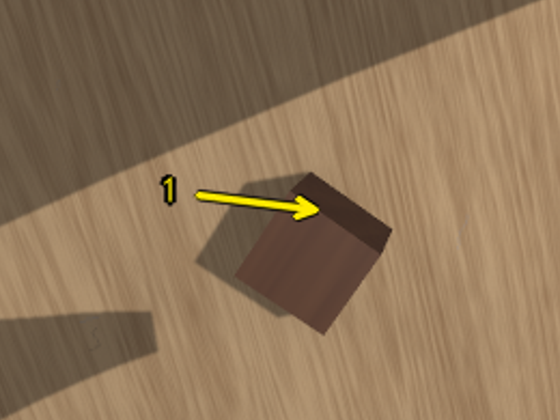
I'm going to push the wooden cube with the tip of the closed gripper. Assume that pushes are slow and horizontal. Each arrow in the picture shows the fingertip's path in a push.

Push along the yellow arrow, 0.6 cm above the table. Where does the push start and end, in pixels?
From (199, 195) to (314, 209)

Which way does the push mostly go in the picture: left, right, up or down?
right

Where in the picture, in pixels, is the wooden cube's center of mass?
(316, 251)

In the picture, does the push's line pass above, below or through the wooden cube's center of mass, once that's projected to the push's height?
Above it

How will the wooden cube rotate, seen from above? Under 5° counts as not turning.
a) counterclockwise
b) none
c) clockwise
c
